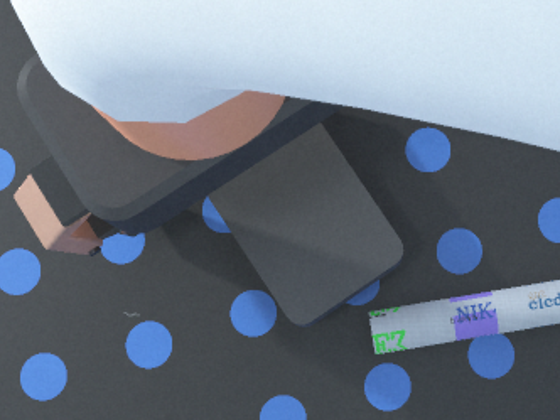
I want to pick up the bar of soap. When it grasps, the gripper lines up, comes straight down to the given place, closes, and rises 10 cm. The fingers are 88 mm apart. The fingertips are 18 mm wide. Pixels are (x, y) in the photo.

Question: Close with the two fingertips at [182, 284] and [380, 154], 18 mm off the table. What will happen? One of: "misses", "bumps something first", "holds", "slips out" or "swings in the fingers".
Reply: holds
